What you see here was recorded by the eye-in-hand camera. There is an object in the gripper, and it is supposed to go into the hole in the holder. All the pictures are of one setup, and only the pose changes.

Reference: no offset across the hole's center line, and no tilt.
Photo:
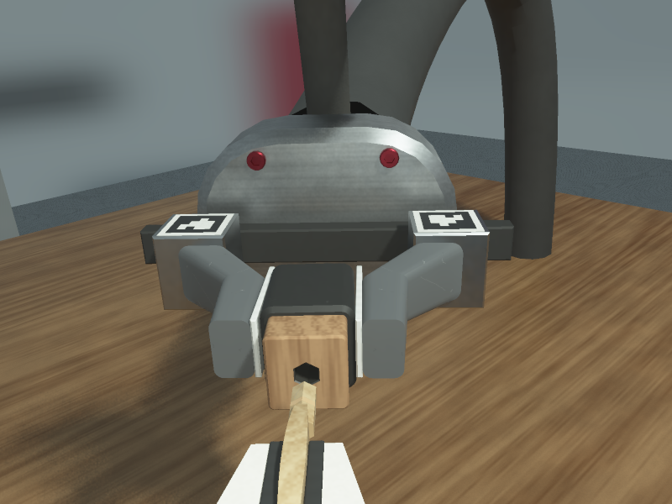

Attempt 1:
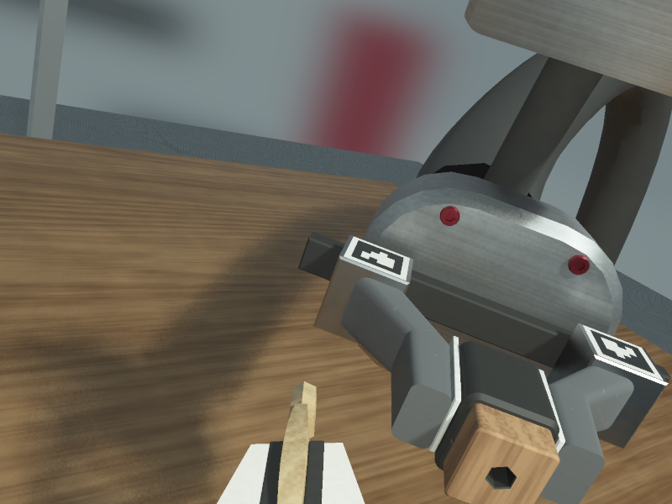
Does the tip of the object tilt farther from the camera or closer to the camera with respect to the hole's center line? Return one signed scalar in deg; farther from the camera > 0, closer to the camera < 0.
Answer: -3

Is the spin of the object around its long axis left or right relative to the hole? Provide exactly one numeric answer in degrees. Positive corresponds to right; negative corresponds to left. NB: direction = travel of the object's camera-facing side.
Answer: -20

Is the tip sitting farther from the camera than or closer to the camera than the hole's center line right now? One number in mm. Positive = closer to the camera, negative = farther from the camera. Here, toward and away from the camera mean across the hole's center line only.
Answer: 13.1

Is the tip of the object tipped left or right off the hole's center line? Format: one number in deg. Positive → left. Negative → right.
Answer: 8

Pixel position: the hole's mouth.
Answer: (500, 478)

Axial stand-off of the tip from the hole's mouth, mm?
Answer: 0.4 mm

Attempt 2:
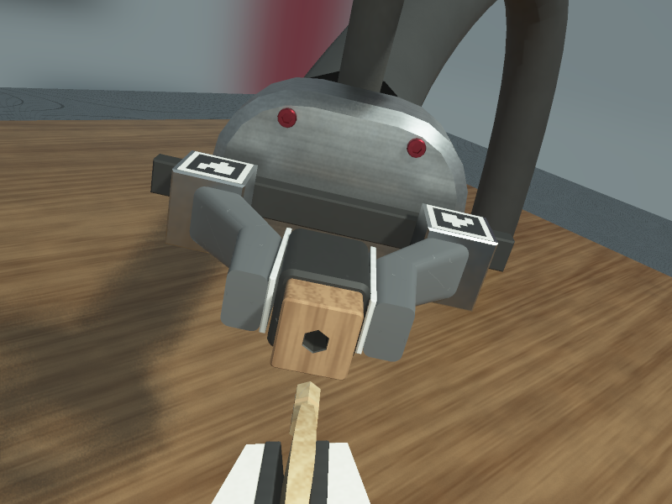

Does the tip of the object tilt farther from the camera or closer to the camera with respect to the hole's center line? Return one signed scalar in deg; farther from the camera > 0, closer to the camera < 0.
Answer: 3

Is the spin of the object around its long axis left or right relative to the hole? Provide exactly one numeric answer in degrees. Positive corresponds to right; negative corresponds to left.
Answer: -1

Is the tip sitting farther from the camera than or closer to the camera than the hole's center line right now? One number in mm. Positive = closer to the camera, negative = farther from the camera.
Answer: -3.1

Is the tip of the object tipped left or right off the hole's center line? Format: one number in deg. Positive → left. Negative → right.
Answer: -1

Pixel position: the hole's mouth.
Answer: (315, 341)

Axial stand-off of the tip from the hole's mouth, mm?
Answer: 9.6 mm
